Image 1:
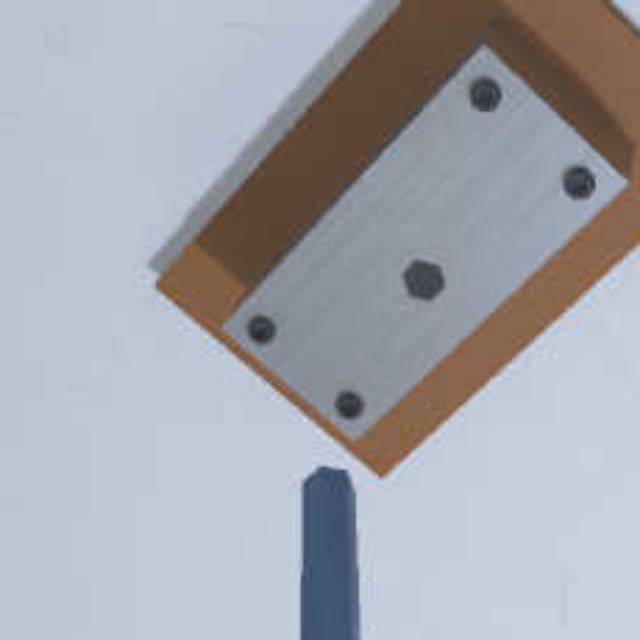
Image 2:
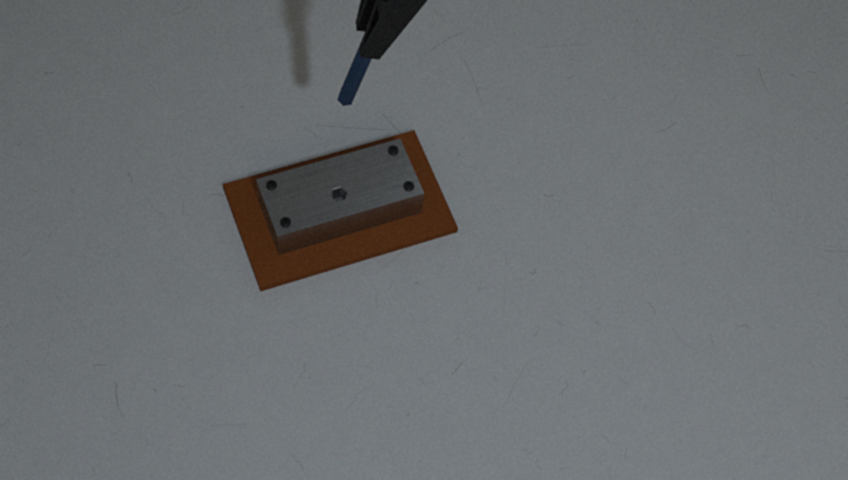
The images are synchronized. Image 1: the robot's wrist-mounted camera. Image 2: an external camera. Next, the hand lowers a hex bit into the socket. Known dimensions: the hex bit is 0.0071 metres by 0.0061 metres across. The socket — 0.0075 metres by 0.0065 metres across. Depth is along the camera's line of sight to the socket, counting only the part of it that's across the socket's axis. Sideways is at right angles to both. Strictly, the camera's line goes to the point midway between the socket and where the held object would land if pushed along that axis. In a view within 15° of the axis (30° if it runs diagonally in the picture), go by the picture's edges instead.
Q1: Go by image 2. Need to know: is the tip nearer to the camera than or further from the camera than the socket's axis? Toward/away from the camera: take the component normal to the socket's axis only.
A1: Further

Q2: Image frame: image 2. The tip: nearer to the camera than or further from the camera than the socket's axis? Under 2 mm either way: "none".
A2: Further

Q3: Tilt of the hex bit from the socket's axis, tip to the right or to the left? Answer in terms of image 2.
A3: Left

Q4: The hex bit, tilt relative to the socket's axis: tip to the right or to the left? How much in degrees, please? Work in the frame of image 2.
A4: Left, 10°

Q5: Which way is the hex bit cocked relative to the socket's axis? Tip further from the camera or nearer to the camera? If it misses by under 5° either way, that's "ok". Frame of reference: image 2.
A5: Further

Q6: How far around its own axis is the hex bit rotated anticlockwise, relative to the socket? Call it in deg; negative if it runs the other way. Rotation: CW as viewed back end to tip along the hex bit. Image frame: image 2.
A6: -4
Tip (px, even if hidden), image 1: [328, 485]
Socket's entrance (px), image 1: [423, 281]
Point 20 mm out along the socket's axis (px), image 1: [400, 333]
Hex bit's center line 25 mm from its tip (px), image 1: [330, 612]
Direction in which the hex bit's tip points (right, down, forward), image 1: [-0.06, -0.58, 0.81]
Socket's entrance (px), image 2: [339, 194]
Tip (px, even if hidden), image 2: [345, 99]
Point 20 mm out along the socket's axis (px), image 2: [339, 170]
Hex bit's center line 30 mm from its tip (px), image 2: [358, 67]
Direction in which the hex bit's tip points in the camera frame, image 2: [-0.23, 0.32, 0.92]
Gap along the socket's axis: 71 mm
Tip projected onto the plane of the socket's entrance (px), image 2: [343, 189]
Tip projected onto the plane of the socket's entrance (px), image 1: [425, 263]
